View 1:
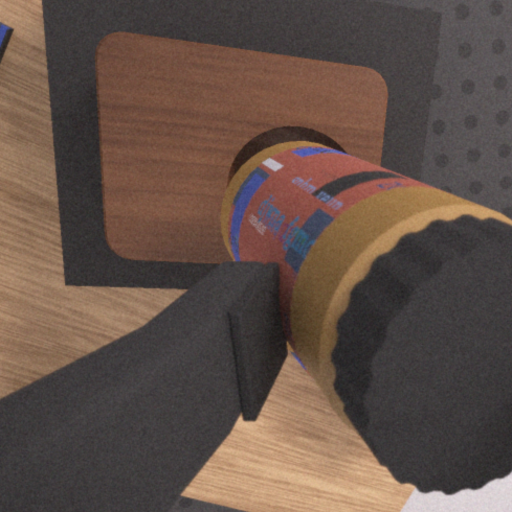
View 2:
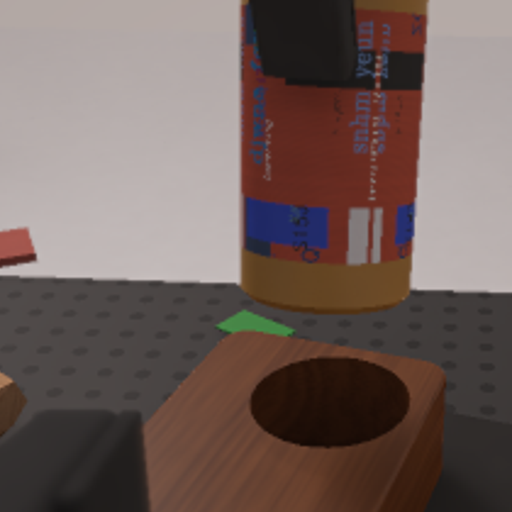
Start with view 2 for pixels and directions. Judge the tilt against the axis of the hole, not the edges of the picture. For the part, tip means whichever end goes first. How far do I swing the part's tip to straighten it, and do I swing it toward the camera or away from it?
15°, away from the camera
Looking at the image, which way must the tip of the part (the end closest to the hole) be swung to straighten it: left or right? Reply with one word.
right
